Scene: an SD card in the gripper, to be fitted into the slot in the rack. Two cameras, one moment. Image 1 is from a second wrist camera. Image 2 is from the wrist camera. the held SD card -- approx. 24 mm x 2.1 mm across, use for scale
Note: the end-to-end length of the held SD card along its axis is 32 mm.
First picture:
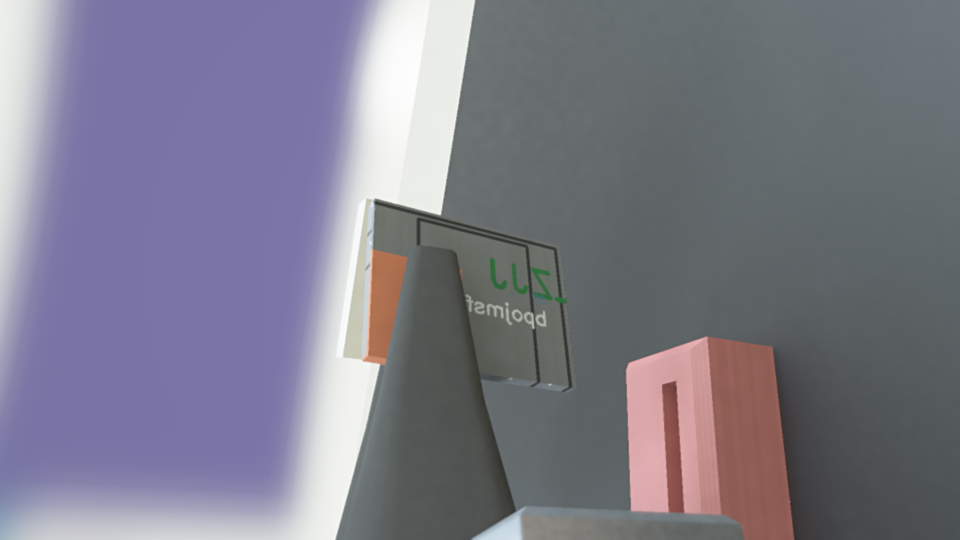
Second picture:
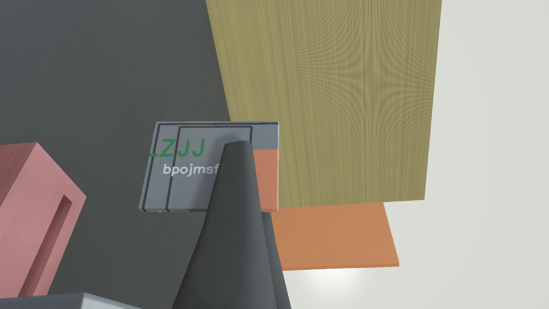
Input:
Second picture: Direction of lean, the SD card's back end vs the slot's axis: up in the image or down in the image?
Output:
down
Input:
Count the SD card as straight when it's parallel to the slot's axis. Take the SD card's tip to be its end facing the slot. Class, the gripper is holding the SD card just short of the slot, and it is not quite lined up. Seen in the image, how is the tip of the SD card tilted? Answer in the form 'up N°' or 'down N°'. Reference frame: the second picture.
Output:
up 4°
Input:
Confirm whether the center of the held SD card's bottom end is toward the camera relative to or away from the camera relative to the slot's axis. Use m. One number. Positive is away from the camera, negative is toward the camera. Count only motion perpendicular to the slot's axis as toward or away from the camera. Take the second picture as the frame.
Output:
+0.0118
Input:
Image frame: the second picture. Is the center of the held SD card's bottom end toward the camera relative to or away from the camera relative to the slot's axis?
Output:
away
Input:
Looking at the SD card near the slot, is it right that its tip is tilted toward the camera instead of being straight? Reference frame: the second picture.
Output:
Yes
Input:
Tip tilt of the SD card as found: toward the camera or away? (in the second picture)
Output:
As found, the tip is tilted 6° toward the camera.
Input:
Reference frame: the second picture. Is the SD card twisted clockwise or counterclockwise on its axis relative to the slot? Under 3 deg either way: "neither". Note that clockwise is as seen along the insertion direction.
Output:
counterclockwise
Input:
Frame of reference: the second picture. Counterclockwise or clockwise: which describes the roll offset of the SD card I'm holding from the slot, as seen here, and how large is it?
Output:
Counterclockwise, 10°.
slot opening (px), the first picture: (673, 466)
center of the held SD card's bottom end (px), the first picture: (565, 316)
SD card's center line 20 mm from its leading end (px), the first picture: (448, 291)
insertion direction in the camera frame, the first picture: [0.93, 0.16, 0.33]
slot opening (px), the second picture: (46, 247)
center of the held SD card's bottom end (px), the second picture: (148, 164)
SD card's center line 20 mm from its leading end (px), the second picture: (229, 164)
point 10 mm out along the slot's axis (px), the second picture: (89, 245)
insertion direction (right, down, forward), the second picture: [-0.99, 0.07, 0.13]
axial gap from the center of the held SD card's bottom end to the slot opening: 0.0183 m
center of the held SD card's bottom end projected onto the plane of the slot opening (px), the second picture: (79, 169)
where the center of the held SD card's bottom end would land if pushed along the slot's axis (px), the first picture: (664, 331)
